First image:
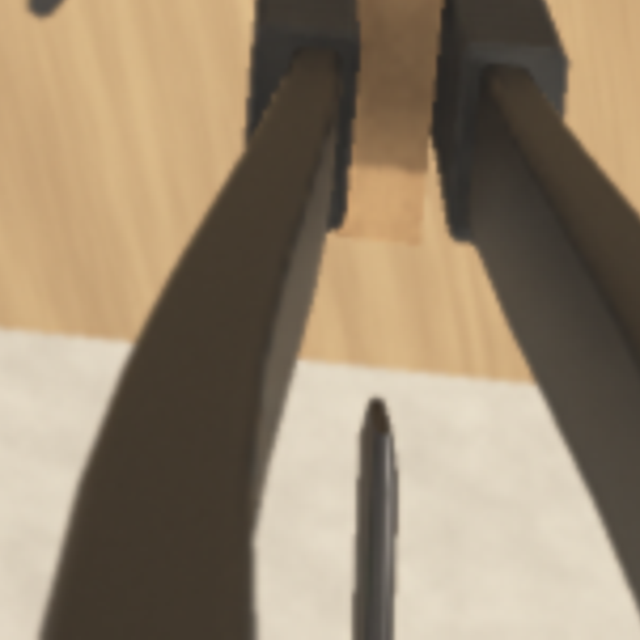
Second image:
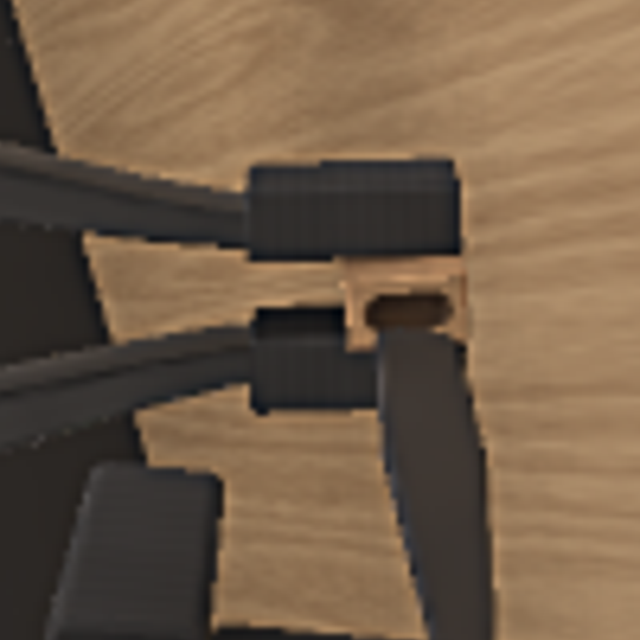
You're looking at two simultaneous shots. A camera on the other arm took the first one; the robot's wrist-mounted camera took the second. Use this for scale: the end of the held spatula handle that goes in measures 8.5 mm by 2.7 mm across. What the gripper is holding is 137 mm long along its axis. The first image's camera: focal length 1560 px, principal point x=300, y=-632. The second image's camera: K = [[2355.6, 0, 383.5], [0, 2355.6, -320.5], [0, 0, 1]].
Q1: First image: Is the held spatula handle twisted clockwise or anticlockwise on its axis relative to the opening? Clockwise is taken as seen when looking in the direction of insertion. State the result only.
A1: Clockwise
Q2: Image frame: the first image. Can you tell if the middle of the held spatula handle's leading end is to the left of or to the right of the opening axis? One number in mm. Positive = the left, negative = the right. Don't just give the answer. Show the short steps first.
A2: Leading end at x=380, y=415, opening at x=376, y=203
Gap along the axis ≈ 19.3 mm
Pushed straight in, it lands at x=399, y=203
Its miss has a component of 22.3 px to the right
Scale that way ≈ 11.08 px/mm
Offset = 22.3 / 11.08 = 2.0 mm
Final answer: -2.0
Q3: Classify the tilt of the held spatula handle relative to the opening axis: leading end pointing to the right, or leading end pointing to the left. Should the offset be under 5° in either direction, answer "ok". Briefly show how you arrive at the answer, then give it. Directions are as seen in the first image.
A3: Leading end at x=380, y=415
10 mm back along its center line: x=376, y=525
If it were straight, that would be at x=370, y=524
The difference has a component of 5.9 px to the right
At about 11.1 px/mm, that's 5.9 / 11.1 = 0.5 mm
Its tail end leans asin(0.5 / 10) = 3° that way, so its leading end points to the left
Final answer: ok
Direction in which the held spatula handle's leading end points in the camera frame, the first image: [0.04, -1.00, 0.00]
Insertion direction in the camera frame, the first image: [0.09, -1.00, 0.00]
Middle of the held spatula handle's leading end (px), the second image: x=415, y=337
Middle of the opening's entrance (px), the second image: x=407, y=311
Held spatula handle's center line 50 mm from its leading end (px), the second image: x=435, y=464
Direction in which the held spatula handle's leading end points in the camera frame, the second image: [-0.02, 0.08, 1.00]
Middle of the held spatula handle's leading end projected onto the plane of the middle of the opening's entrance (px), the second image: x=409, y=292
